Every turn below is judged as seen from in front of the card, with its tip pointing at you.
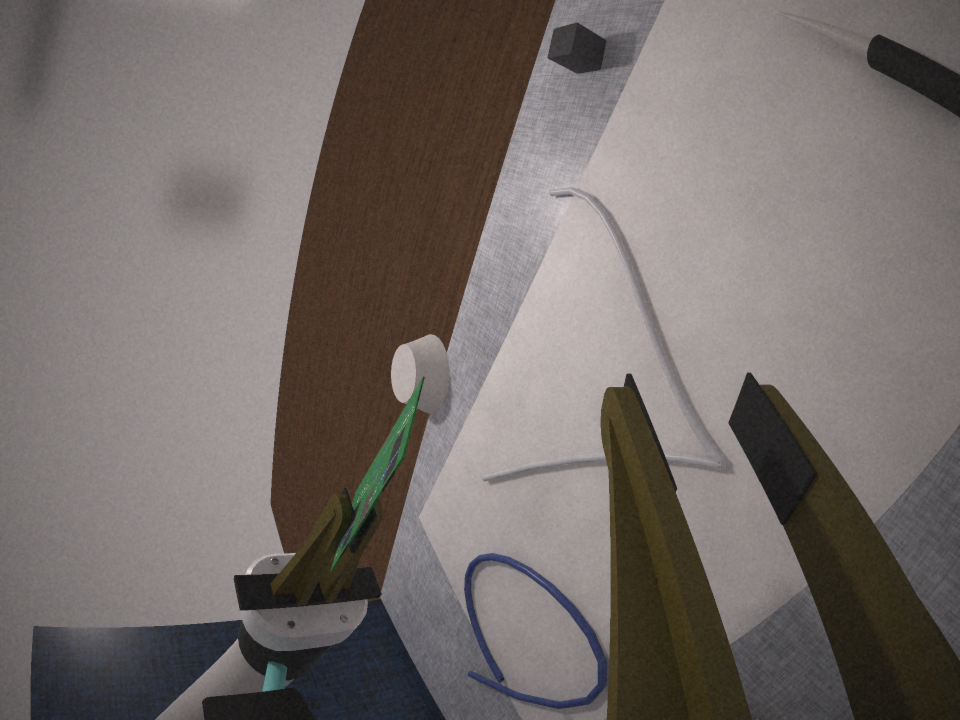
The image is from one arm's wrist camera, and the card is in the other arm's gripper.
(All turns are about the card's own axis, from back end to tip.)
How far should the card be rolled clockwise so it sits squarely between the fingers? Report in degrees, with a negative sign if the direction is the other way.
-31
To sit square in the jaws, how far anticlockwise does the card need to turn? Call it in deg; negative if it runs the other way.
31
